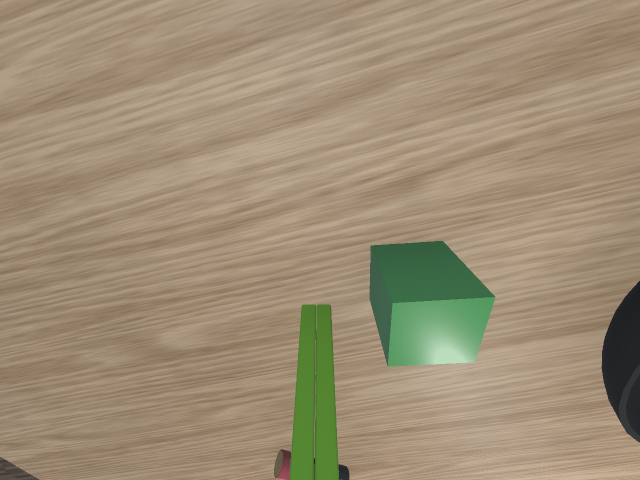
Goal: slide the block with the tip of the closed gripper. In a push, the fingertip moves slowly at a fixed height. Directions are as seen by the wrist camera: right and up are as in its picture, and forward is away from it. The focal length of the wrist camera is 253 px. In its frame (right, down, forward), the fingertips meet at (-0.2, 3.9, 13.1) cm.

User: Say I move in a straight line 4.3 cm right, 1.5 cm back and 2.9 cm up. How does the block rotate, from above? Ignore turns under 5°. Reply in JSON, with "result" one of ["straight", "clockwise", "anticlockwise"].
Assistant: {"result": "clockwise"}
